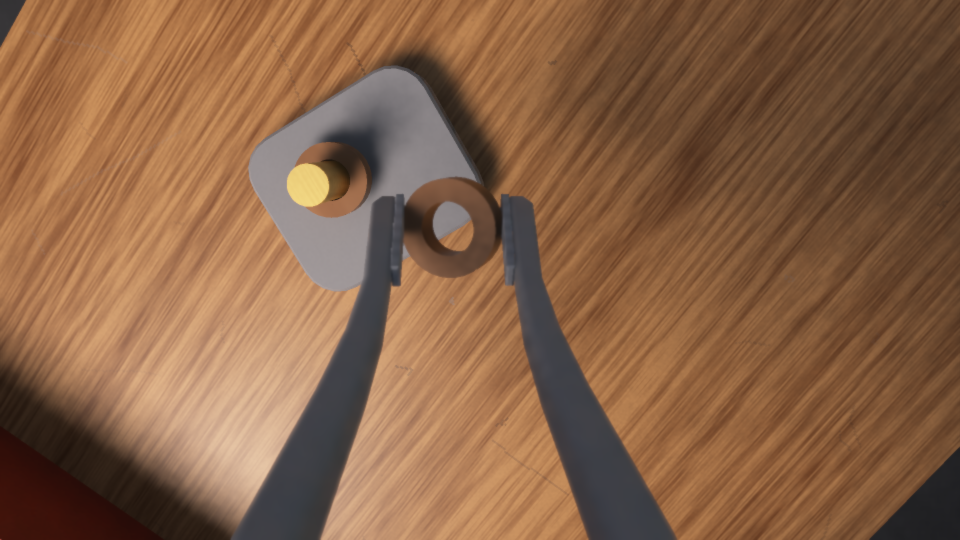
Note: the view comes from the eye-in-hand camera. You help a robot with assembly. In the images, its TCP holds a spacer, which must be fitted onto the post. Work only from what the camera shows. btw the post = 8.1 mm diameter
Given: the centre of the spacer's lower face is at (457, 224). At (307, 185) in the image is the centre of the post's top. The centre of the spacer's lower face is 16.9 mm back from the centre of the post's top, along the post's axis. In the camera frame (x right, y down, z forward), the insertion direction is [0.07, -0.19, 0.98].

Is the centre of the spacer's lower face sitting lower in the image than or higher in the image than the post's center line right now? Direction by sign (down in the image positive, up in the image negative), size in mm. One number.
5.2

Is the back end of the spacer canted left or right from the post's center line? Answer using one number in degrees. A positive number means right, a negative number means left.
-13

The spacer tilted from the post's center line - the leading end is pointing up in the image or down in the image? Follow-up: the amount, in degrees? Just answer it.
0 degrees

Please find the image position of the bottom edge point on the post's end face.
(308, 206)

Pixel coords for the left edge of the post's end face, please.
(286, 185)

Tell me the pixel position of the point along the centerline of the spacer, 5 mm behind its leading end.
(447, 228)

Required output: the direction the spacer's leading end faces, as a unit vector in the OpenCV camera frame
[0.29, -0.18, 0.94]

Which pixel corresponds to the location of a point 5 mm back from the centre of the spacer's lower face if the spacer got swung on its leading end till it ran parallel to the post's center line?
(454, 228)

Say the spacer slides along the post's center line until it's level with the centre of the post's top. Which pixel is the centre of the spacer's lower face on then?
(466, 213)
